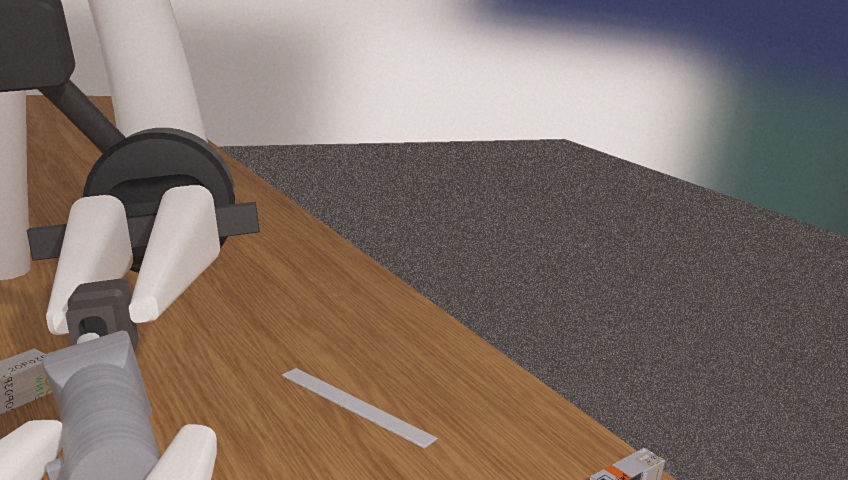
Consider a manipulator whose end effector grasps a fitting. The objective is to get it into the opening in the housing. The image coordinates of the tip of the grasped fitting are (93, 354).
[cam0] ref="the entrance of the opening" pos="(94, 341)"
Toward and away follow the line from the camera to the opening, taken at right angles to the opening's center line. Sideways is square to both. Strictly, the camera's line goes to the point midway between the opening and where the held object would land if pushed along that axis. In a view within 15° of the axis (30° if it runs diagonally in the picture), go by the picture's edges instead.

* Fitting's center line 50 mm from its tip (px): (114, 468)
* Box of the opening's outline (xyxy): [78, 317, 110, 364]
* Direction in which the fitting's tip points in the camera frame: [-0.43, -0.29, 0.85]
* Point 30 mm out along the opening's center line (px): (72, 384)
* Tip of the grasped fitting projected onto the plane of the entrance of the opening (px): (105, 329)

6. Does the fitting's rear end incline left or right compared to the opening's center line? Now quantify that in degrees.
Right, 14 deg

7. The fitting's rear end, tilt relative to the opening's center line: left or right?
Right

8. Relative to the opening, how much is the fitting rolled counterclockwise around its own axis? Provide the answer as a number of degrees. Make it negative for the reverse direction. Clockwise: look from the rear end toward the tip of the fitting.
6

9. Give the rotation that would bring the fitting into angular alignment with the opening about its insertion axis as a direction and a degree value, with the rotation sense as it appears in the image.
clockwise 6 deg

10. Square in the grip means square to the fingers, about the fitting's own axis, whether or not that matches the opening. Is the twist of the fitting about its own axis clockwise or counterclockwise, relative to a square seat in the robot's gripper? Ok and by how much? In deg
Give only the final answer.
Counterclockwise, 11 deg

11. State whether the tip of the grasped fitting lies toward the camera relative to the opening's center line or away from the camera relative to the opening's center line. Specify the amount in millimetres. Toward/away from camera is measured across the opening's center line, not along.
Toward, 4 mm

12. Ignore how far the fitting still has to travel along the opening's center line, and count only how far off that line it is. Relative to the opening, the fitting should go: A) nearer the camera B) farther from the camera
B
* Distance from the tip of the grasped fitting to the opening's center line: 4 mm
